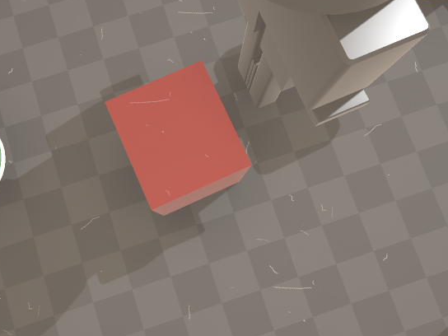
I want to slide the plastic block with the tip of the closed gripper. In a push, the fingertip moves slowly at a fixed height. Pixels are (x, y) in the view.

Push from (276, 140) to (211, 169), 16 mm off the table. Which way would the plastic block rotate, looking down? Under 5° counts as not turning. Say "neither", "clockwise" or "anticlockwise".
clockwise
